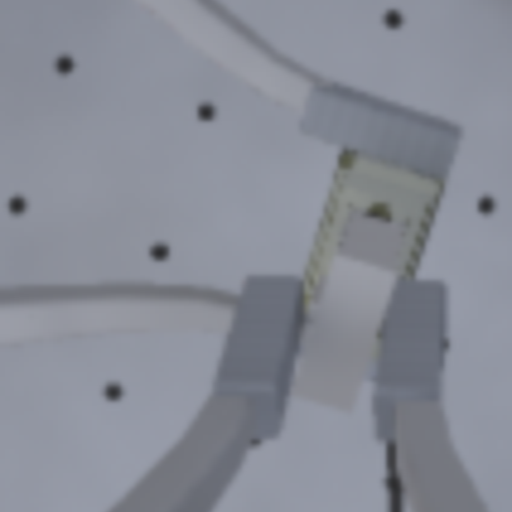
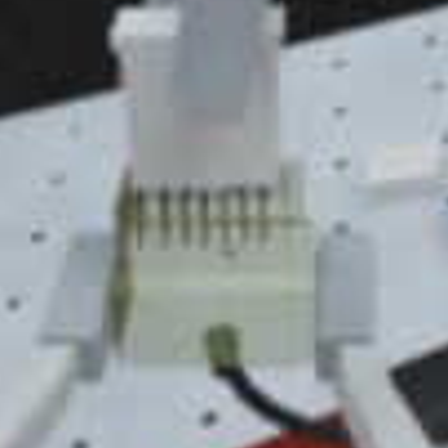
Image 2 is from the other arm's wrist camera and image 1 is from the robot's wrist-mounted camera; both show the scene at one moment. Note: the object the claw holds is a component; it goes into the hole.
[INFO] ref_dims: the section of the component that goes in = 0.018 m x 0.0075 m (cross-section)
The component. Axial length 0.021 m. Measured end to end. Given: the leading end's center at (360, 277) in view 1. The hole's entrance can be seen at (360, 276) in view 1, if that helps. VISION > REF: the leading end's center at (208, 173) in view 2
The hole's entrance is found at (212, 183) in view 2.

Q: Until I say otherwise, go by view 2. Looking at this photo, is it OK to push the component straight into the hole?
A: Yes. It's lined up and straight, so slide it straight in.

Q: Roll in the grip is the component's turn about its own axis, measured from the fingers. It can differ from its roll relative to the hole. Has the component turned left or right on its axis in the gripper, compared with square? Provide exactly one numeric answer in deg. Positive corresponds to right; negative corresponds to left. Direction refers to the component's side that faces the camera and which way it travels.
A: -17

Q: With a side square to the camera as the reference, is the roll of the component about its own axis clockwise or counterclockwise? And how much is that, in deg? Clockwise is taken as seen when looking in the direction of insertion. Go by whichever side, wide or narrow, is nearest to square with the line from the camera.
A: clockwise, 7 degrees
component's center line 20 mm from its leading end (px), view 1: (343, 333)
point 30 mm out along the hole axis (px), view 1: (334, 363)
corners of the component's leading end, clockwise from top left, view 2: (141, 159), (281, 158), (279, 188), (133, 189)
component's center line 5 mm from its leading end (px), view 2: (206, 138)
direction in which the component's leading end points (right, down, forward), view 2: [0.00, 0.88, 0.48]
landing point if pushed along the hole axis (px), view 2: (209, 183)
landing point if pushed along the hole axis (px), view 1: (361, 273)
